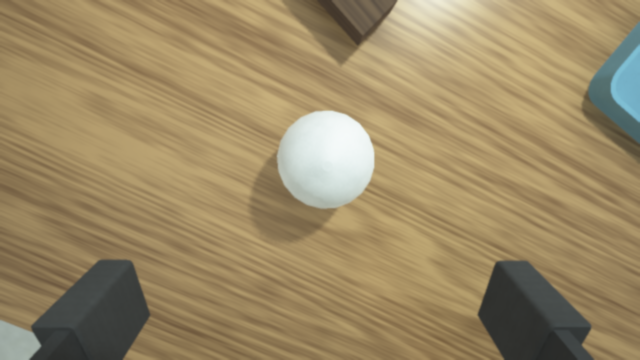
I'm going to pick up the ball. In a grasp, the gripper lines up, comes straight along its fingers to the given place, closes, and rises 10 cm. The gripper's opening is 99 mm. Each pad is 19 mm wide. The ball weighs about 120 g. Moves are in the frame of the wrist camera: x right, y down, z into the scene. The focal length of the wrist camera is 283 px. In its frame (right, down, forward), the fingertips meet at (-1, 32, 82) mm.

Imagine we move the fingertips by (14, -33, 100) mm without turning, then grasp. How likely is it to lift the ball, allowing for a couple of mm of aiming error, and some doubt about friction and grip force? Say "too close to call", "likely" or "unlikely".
unlikely
